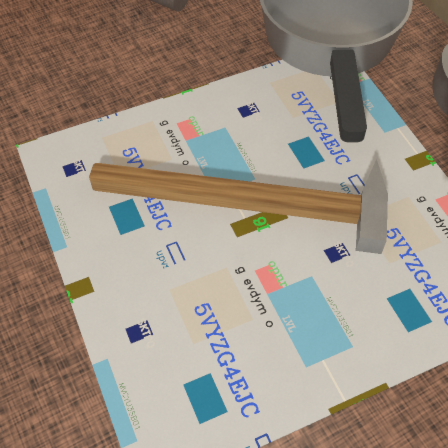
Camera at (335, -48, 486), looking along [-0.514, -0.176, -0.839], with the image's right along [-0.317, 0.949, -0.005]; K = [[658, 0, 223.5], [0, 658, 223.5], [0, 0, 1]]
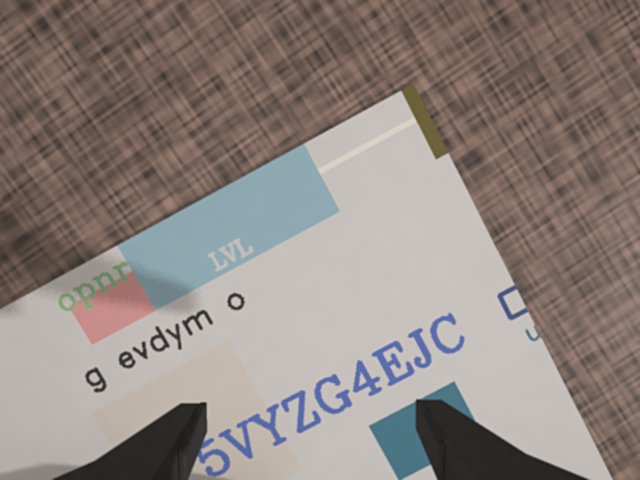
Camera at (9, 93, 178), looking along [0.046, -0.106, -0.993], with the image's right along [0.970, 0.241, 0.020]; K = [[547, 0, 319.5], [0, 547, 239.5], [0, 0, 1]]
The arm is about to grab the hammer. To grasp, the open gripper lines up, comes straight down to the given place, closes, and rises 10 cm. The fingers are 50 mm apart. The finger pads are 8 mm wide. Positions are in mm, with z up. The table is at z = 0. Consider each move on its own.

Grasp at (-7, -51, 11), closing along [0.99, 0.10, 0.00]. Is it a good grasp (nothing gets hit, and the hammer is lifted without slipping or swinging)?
Yes.

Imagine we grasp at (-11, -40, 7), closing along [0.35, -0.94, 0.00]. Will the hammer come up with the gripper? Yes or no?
No
